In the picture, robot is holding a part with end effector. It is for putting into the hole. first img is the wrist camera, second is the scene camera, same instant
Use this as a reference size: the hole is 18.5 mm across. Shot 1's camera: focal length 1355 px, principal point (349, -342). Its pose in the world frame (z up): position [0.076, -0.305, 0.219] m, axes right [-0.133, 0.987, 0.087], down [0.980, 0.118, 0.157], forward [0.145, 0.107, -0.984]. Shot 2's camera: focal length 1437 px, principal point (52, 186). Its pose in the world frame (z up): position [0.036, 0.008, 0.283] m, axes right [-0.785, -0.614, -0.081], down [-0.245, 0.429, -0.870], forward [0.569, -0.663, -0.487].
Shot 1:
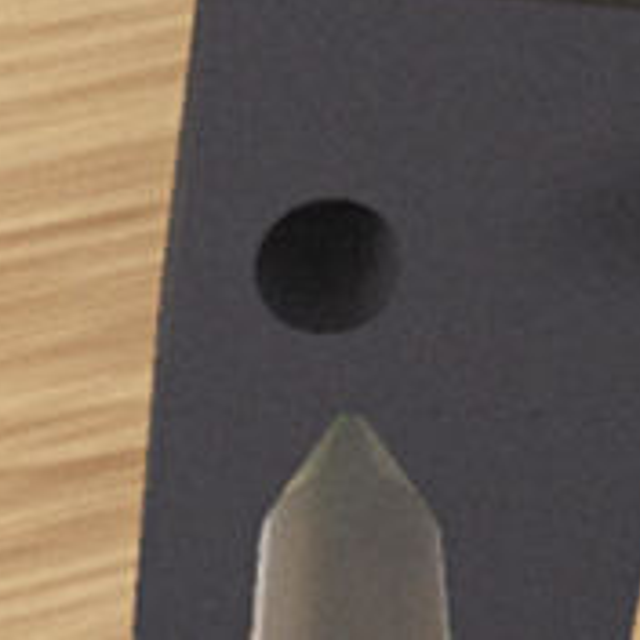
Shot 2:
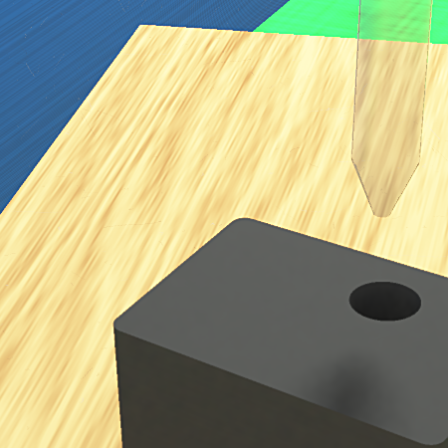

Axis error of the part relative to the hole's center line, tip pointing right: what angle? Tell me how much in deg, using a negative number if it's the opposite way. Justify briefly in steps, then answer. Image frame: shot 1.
Tip at (350, 432)
20 mm back along its center line: (350, 593)
If it were straight, that would be at (370, 592)
The difference has a component of 19.5 px left
At about 11.21 px/mm, that's 19.5 / 11.21 = 1.7 mm
Its rear end leans asin(1.7 / 20) = 5° that way, so its tip points right
Final answer: 5
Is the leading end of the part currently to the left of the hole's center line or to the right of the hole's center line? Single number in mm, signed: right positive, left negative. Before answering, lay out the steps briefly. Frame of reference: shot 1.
Tip at (350, 432), hole at (328, 267)
Gap along the axis ≈ 26.3 mm
Pushed straight in, it lands at (331, 278)
Its miss has a component of 1.3 px right
Scale that way ≈ 8.14 px/mm
Offset = 1.3 / 8.14 = 0.2 mm
Final answer: 0.2
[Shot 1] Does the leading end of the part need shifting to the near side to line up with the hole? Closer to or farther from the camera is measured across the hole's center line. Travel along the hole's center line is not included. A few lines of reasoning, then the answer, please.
Shot 1: tip at (350, 432), hole at (328, 267)
Shot 2: tip at (381, 213), hole at (385, 300)
Let g be the gap along the axis, d the offset away from shot 1's camera, and s the offset to the right in shot 1
s ≈ 0.2 mm
In shot 1 it looks 15.9 mm out along the axis: 0.55 g + 0.83 d = 15.9
In shot 2 it looks 21.9 mm out along the axis: 0.83 g + 0.11 d - 0.55 s = 21.9
Solving: g = 26.3 mm, d = 1.7 mm
Final answer: yes
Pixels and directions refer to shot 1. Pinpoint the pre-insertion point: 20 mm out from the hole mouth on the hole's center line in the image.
(342, 377)
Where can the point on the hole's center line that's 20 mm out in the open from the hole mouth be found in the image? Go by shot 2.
(387, 235)
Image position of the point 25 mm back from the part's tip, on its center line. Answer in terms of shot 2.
(387, 122)
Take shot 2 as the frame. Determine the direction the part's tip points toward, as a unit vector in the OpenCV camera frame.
[0.04, 0.91, 0.42]
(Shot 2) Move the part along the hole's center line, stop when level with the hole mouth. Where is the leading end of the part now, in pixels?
(378, 300)
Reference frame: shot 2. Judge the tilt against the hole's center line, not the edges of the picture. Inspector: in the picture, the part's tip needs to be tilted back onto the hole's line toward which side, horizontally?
Right
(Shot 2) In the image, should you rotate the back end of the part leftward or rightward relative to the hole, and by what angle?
Leftward, 2°
